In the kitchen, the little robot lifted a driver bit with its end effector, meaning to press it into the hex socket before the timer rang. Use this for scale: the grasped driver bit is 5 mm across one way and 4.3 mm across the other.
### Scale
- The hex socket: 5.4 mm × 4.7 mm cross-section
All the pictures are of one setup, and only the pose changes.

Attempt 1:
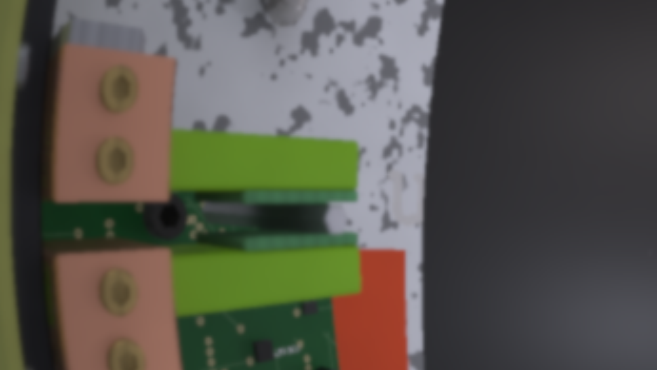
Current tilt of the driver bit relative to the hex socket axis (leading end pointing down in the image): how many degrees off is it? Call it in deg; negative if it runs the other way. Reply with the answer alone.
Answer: -0.4
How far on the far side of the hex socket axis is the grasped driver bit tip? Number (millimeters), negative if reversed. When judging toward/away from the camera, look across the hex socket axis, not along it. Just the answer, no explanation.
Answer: 2.7
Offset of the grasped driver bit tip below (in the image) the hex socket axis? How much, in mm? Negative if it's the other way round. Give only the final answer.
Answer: -1.6
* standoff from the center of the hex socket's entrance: 19.4 mm

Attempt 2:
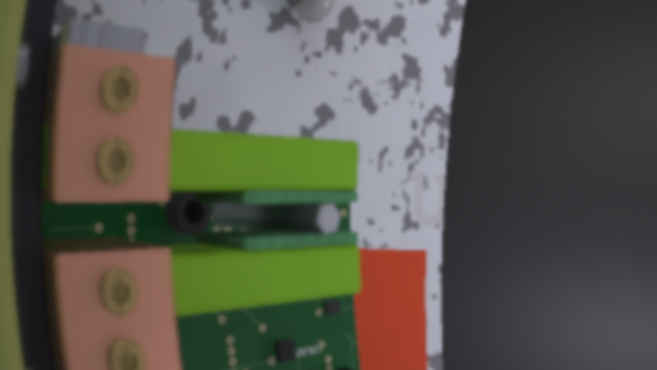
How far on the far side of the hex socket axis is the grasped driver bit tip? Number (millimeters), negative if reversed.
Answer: 1.7
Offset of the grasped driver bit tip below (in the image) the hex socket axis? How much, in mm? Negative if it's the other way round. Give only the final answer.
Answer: -0.1
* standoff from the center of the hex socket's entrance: 11.4 mm

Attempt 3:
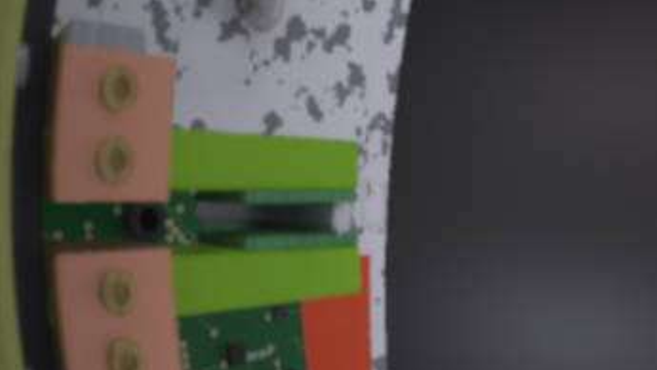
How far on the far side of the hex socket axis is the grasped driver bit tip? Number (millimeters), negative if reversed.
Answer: 2.5
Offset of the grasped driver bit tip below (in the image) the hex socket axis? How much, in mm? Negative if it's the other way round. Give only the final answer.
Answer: -2.2
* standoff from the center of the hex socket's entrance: 23.5 mm

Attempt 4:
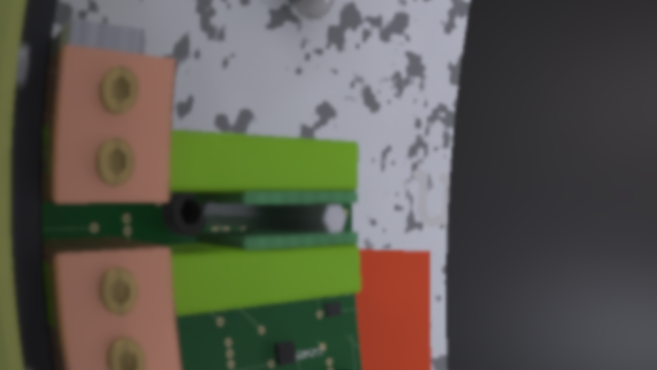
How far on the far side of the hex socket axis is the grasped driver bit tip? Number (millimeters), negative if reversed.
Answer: 1.3
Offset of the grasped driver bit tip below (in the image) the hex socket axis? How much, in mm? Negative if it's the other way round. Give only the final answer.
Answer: -0.1
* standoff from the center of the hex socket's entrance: 9.8 mm

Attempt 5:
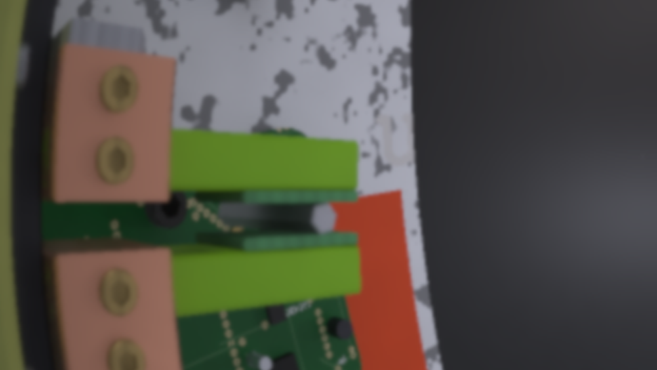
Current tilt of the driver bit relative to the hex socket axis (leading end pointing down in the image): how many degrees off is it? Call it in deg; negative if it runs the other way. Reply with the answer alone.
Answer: 0.0
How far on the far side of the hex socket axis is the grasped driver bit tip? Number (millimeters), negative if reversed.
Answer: 4.9
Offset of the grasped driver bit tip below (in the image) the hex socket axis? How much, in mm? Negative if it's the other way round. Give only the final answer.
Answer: 0.8
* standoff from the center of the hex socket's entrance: 23.7 mm

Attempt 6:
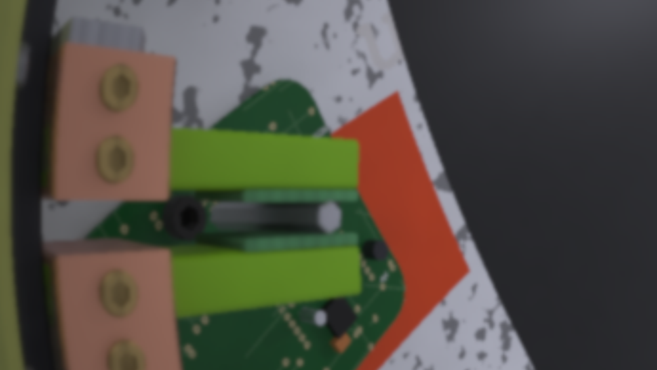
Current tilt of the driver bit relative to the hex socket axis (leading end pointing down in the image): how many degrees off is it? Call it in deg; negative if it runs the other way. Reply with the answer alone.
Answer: 0.8
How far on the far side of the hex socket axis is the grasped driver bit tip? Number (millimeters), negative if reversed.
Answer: -1.0
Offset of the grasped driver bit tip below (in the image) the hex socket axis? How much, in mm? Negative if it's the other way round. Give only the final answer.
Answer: -0.8
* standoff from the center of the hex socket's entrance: 19.9 mm

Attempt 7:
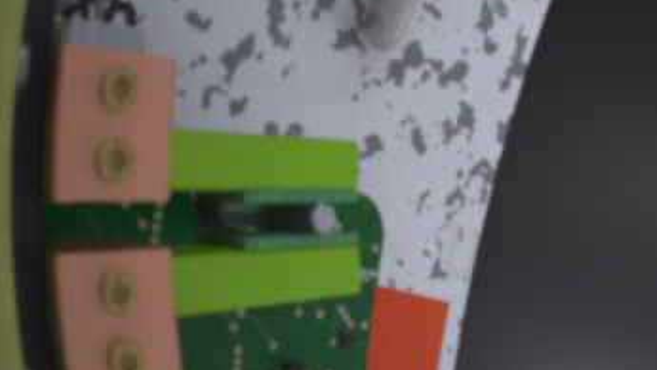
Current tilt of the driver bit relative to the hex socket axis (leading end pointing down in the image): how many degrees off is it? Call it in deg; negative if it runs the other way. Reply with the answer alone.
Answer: 5.4
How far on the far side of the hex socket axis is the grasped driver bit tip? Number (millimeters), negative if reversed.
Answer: -0.1
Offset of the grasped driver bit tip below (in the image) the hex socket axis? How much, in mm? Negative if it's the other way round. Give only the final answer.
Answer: 0.0
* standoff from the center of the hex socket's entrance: 0.3 mm
